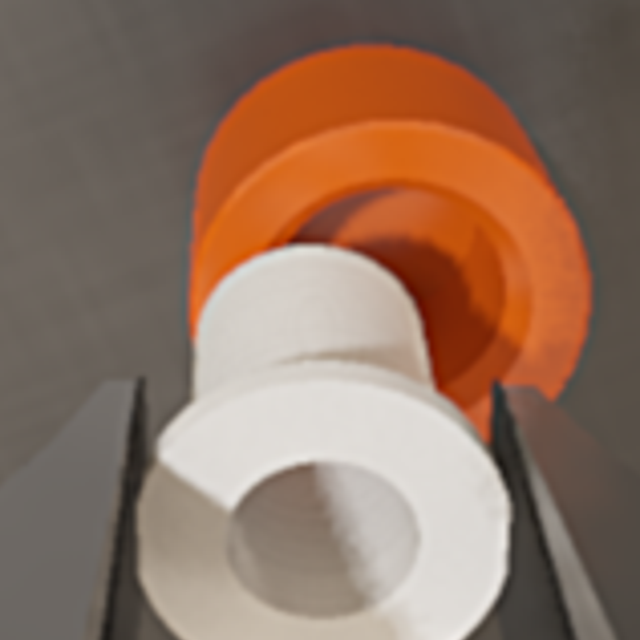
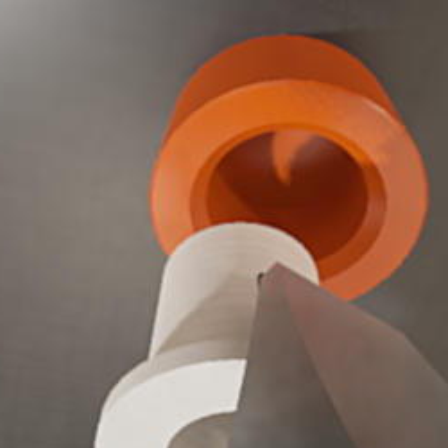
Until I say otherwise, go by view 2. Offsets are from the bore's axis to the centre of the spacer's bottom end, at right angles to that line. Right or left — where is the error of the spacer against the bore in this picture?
Left
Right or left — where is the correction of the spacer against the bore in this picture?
Right
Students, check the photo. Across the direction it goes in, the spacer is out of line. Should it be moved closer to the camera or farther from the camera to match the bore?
Closer
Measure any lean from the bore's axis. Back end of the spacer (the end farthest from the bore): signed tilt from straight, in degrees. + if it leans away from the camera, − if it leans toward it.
2.4°
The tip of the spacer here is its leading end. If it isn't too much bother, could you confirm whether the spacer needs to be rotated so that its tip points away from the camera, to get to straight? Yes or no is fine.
Yes
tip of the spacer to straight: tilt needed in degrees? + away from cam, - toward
+2.4°
